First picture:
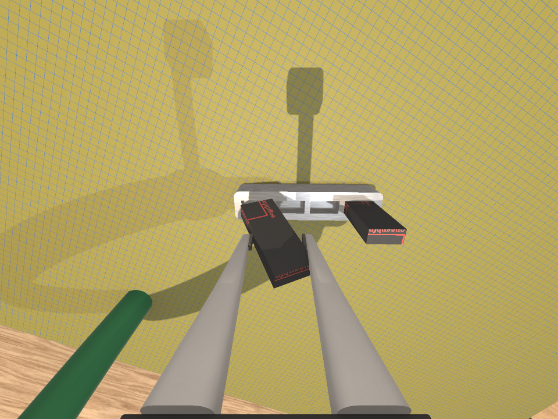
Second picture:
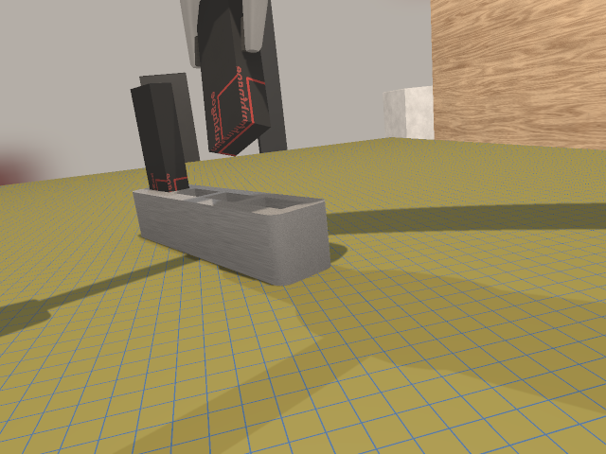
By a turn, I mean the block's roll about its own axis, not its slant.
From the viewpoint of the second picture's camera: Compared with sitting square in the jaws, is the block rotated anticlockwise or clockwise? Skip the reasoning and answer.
Anticlockwise
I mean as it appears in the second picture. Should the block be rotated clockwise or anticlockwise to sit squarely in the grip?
Clockwise
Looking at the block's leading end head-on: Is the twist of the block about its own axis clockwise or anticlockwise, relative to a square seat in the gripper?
Anticlockwise
